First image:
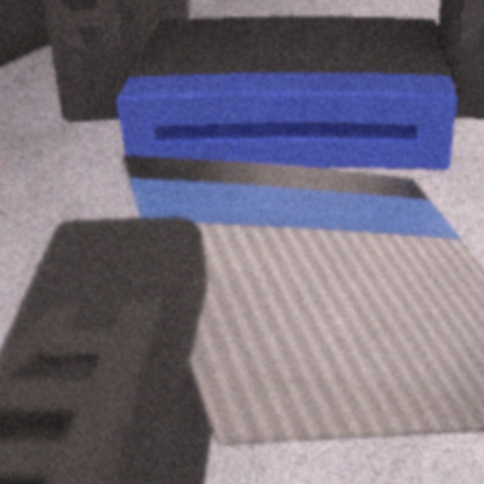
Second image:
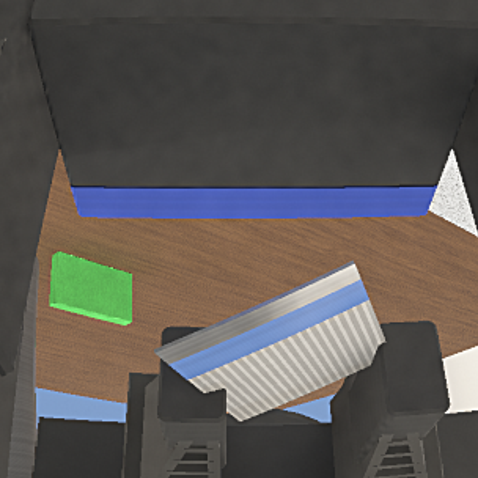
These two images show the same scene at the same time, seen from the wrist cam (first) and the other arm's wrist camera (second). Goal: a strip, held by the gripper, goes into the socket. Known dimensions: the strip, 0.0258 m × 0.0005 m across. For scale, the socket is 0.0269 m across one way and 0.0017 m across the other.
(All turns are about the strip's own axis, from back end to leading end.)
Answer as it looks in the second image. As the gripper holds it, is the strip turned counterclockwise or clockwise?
Counterclockwise
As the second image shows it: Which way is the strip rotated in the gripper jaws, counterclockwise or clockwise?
Counterclockwise
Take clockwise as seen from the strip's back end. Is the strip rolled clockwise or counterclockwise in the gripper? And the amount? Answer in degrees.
16.6° clockwise
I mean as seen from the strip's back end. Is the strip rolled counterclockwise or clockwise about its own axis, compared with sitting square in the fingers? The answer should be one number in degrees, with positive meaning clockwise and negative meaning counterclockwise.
16.6
